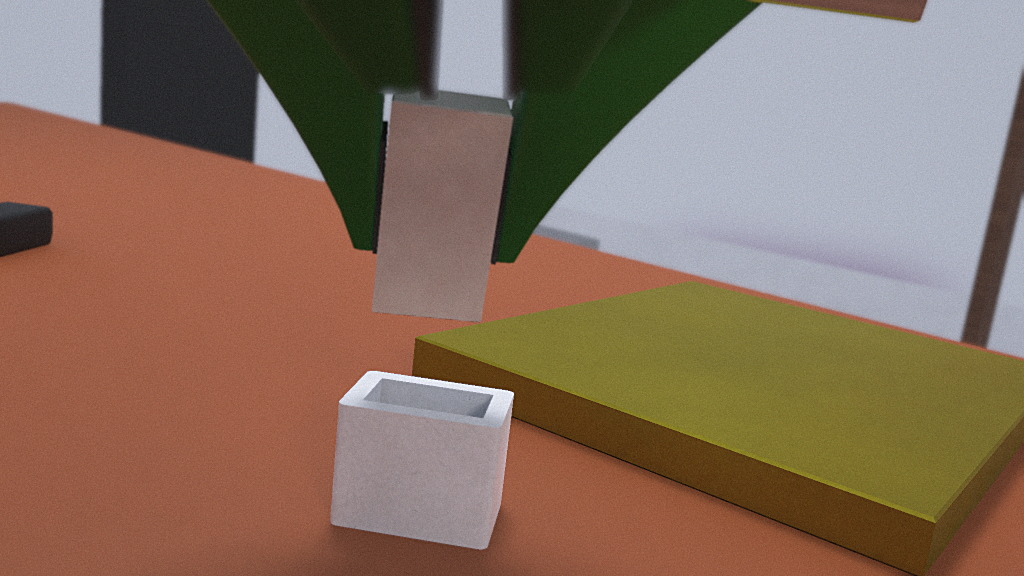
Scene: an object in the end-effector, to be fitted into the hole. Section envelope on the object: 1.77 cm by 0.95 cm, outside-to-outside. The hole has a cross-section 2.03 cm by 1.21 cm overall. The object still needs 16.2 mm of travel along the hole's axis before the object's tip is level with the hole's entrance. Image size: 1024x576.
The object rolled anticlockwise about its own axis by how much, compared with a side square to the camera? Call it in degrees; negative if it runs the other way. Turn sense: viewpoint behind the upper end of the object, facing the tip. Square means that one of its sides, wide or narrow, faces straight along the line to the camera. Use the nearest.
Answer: 3

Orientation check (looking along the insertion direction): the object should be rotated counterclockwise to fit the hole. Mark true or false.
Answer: False

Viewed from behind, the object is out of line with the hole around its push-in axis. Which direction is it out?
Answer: Counterclockwise

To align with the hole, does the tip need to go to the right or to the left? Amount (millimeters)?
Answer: 2.1 mm right

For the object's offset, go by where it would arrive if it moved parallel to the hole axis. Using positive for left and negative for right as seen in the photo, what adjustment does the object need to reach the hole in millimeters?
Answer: -2.1 mm

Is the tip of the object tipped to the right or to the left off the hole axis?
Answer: Left

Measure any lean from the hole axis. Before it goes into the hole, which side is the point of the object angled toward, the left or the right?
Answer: It's angled toward the left.

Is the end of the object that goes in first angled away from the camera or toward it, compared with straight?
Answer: away
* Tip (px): [426, 304]
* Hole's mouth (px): [430, 397]
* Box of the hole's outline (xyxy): [362, 378, 493, 418]
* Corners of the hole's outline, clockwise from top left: [381, 378], [493, 394], [483, 418], [362, 399]
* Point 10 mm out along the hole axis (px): [435, 341]
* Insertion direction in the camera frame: [-0.11, 0.97, 0.21]
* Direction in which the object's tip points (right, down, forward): [-0.15, 0.88, 0.45]
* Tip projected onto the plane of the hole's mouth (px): [418, 396]
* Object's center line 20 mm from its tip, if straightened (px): [438, 185]
